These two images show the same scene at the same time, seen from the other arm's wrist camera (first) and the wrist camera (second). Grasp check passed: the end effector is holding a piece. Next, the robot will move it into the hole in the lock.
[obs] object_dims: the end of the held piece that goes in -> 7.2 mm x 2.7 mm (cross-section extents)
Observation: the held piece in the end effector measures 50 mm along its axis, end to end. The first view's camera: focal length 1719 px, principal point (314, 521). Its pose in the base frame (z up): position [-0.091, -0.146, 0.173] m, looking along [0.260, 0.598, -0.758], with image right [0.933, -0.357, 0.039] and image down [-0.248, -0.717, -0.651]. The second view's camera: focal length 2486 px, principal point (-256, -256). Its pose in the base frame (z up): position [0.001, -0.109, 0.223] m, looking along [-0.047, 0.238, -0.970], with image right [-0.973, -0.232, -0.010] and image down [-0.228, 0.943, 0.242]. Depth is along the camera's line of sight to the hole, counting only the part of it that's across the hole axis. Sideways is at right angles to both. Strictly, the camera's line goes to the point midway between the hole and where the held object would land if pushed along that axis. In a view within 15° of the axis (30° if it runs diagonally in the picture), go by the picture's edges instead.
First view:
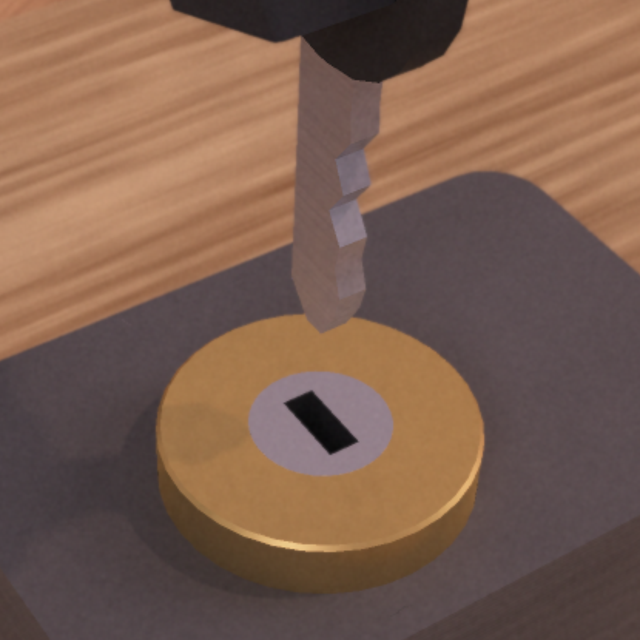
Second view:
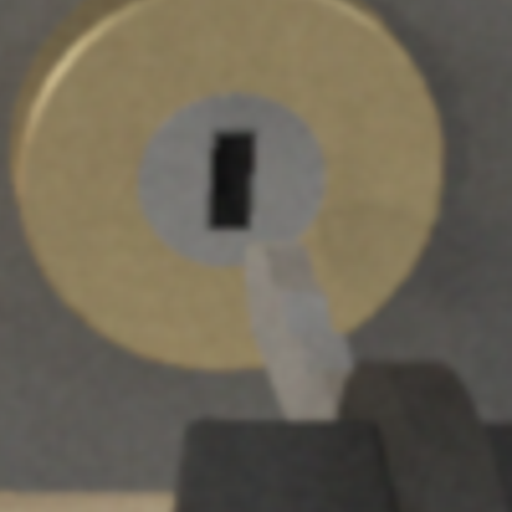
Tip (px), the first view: (326, 320)
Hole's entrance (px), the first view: (320, 422)
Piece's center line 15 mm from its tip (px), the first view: (335, 180)
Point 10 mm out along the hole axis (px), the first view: (325, 342)
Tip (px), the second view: (266, 259)
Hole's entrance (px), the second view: (231, 180)
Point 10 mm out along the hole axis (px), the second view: (258, 242)
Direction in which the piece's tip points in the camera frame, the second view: [0.01, -0.24, 0.97]
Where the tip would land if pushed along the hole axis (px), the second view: (232, 180)
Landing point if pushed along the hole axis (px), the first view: (320, 422)
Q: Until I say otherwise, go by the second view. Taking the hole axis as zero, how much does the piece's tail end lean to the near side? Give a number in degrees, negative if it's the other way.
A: 0
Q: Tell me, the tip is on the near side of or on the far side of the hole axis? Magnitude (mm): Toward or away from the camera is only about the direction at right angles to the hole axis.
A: 0.0 mm
